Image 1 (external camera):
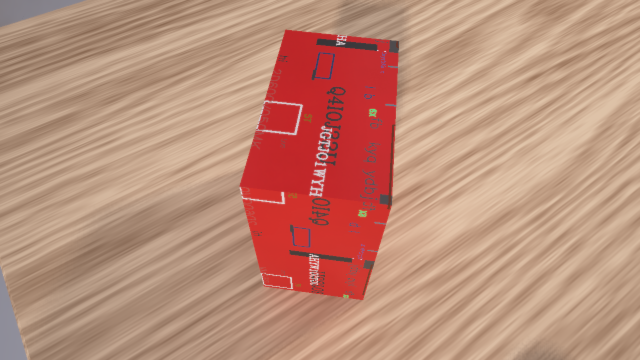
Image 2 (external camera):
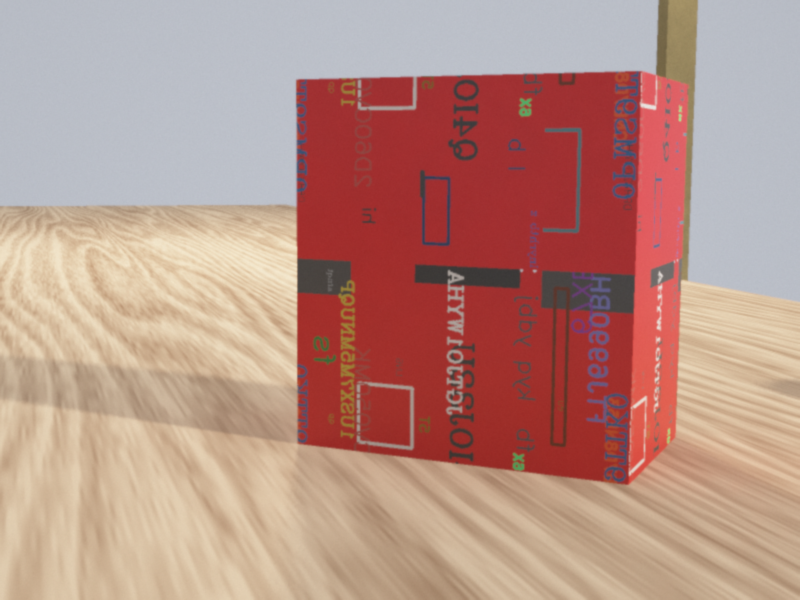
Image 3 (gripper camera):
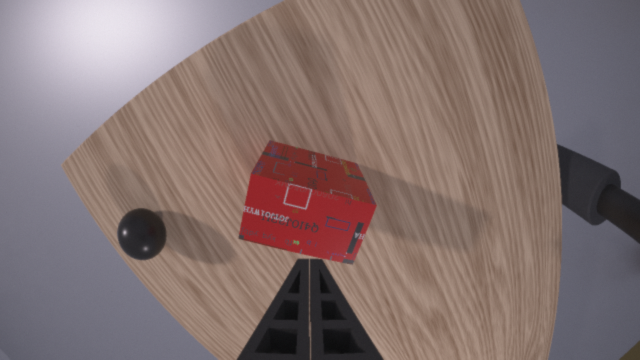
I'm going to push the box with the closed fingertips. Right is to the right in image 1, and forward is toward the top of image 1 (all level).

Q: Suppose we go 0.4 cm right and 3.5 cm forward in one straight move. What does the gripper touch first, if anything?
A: Nothing
